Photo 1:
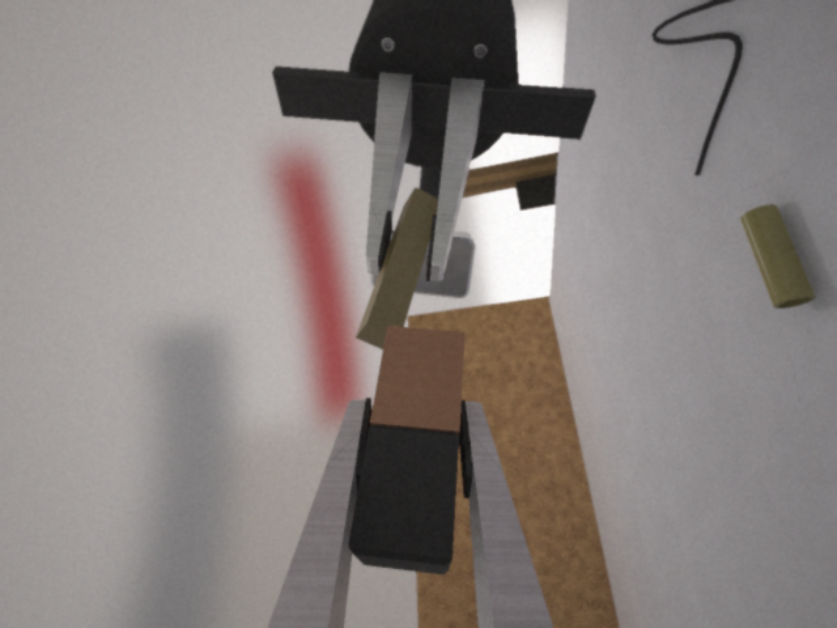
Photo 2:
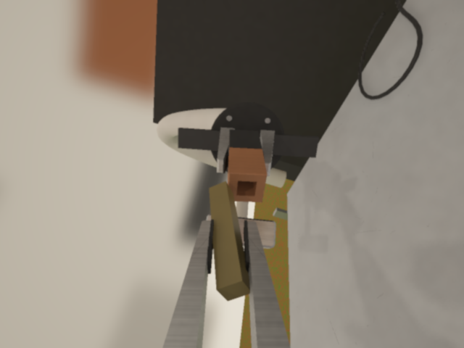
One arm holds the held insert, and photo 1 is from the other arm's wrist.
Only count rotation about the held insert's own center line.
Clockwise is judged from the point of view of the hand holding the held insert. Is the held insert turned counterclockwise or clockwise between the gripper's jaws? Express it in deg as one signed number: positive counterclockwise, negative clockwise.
24.3

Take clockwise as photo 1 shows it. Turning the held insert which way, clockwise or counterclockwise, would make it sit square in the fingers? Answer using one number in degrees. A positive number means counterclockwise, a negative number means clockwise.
24.3

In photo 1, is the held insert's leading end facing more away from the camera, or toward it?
toward
